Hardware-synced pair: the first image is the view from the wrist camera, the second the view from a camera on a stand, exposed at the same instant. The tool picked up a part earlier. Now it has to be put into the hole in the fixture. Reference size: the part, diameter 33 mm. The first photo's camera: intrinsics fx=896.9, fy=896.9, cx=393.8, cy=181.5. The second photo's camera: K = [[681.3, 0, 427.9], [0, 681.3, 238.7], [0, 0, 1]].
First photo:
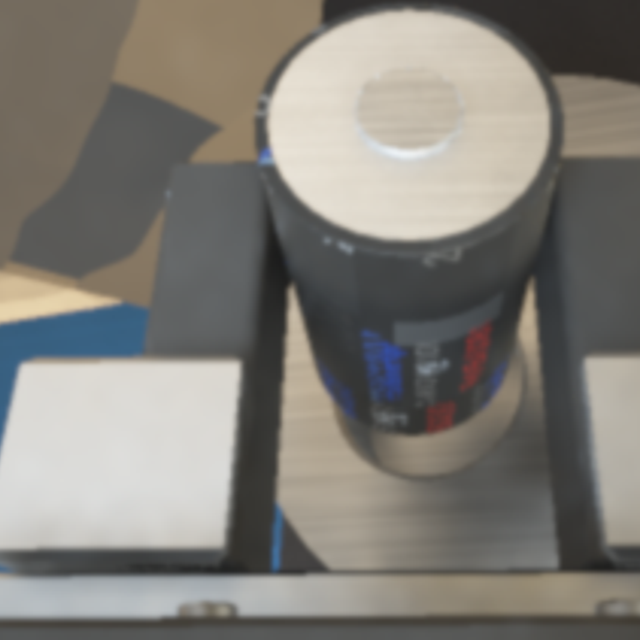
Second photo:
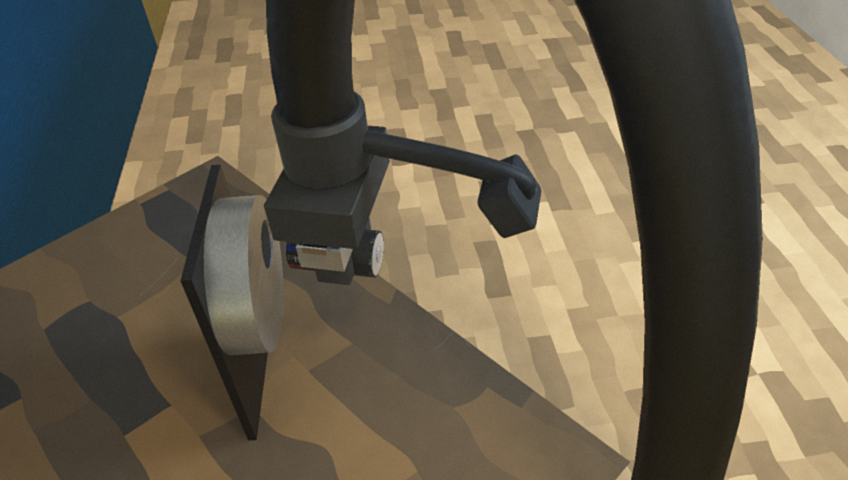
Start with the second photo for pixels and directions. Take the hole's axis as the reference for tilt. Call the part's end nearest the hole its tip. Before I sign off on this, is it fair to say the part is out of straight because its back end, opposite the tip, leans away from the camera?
No
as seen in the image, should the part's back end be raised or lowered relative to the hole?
it should be raised.
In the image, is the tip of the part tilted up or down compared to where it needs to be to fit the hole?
up
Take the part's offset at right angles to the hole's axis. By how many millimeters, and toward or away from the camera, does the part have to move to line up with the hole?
2.0 mm away from the camera.
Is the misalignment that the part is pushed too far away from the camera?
No
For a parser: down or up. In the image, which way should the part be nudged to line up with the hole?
up
